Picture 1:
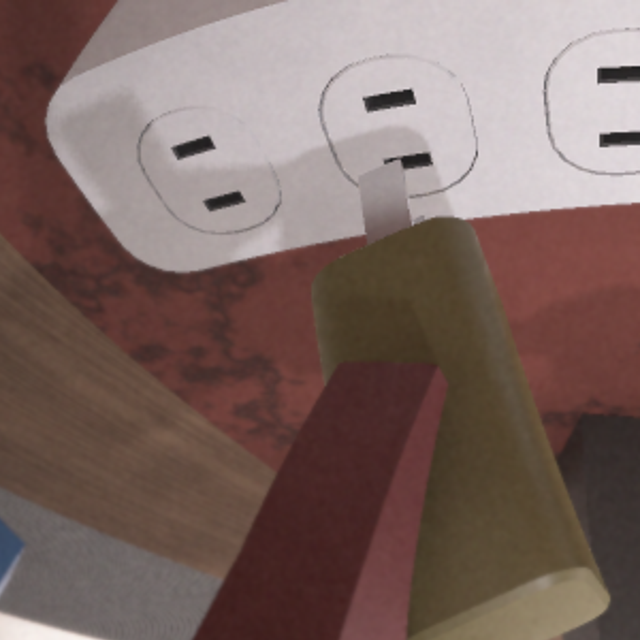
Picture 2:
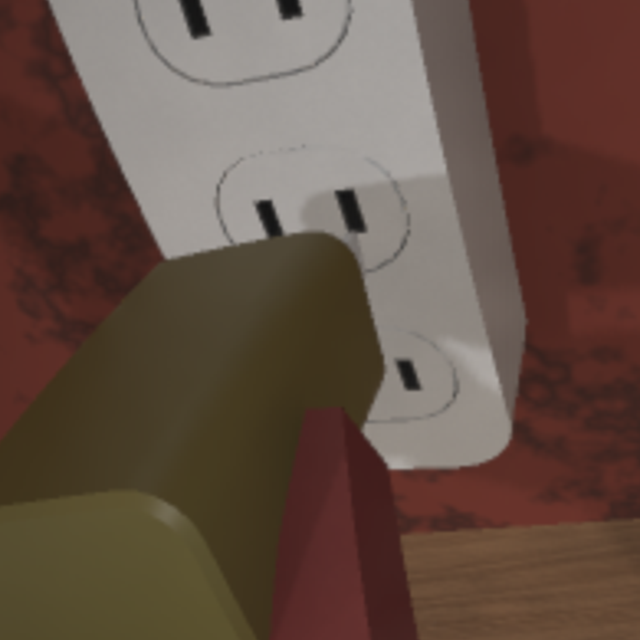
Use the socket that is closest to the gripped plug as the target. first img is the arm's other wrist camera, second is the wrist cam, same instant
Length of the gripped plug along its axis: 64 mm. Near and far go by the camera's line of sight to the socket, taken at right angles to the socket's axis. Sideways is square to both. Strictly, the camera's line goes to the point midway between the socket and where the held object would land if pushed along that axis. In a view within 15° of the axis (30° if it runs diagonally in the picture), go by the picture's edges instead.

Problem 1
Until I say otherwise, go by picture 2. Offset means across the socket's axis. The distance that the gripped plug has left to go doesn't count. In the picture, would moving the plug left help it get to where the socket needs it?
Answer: Yes
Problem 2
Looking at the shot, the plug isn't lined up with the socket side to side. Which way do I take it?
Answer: Left
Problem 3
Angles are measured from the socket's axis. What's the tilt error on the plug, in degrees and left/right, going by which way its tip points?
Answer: 8° right
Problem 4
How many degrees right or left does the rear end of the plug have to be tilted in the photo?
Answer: 8° right.
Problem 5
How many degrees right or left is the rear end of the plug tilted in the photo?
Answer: 8° left.
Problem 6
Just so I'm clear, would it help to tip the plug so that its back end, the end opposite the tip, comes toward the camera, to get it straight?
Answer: No
